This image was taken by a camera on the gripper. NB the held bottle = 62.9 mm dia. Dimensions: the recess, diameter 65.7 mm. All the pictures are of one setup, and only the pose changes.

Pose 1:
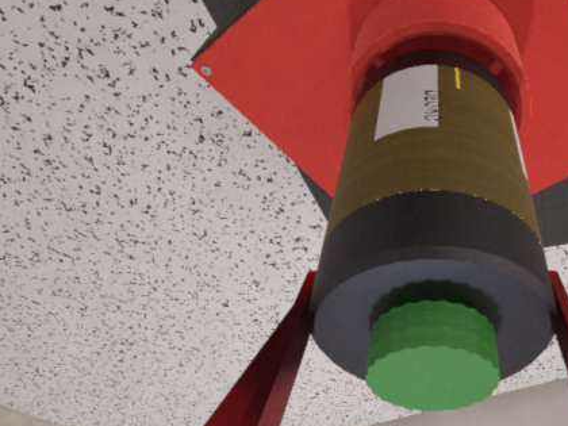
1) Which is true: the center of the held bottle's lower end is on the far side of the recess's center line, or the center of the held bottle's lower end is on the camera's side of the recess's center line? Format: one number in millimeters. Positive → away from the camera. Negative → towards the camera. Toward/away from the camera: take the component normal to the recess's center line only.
0.1
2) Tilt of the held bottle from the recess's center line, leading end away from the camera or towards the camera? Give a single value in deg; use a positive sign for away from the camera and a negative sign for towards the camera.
0
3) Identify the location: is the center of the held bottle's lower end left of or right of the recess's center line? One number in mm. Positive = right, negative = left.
-1.3
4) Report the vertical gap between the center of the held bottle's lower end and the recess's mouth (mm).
4.2 mm

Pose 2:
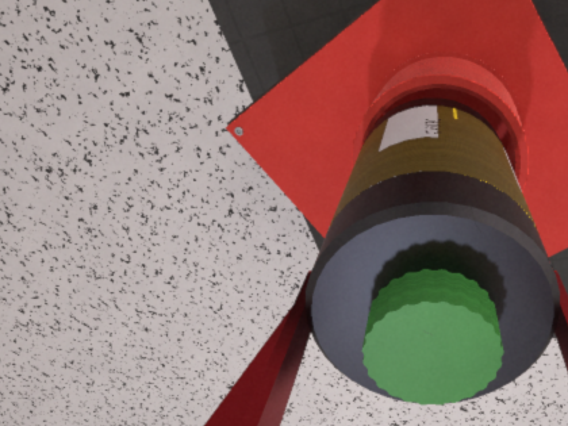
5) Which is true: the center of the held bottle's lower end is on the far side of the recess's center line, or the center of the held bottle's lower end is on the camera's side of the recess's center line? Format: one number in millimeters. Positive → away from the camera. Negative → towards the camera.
1.3
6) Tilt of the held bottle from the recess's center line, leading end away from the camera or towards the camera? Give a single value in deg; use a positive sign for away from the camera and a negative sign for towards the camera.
1
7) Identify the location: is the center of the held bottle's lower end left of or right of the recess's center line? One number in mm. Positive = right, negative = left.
-2.6
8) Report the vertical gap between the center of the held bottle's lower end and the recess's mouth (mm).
2.6 mm

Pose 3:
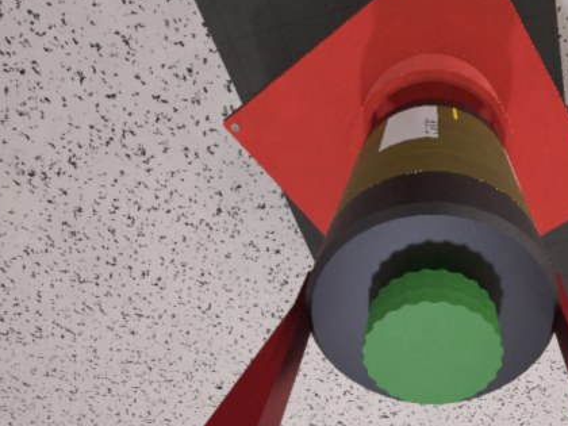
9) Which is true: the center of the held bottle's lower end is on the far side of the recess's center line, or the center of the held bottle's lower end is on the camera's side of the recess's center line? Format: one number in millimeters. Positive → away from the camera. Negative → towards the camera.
0.0
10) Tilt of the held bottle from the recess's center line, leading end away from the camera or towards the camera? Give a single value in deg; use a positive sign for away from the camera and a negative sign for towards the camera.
0
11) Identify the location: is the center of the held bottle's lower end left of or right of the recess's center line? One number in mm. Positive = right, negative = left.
0.3
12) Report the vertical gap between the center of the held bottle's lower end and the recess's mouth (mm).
20.6 mm

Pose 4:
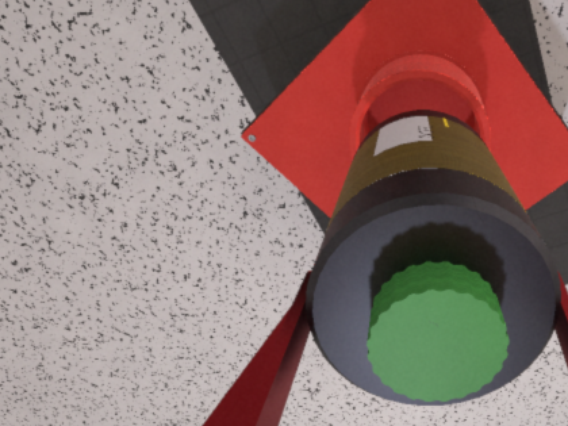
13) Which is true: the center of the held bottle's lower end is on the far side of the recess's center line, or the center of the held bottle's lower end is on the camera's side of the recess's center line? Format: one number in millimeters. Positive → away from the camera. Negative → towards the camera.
-2.6
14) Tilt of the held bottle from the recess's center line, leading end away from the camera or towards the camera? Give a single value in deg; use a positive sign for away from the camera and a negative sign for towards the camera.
5
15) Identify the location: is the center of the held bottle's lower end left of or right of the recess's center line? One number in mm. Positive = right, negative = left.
2.3
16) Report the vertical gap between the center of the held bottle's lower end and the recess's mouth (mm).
55.4 mm

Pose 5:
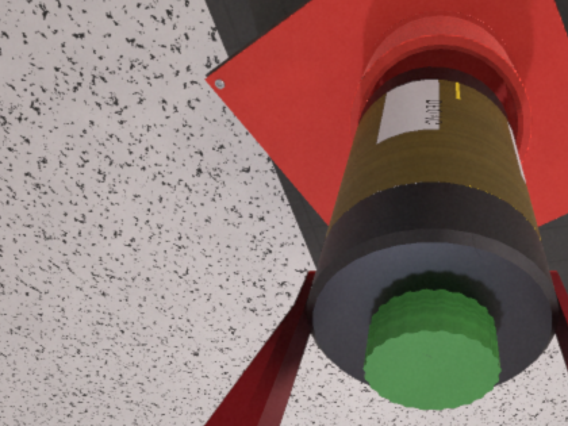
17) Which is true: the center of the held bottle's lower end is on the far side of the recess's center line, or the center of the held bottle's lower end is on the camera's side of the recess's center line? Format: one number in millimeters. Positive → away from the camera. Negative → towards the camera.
1.4
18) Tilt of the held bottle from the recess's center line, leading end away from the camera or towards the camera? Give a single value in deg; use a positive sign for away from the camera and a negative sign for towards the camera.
-5
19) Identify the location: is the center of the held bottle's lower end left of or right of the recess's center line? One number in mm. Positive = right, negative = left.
-2.8
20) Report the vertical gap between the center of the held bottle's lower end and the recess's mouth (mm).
6.4 mm
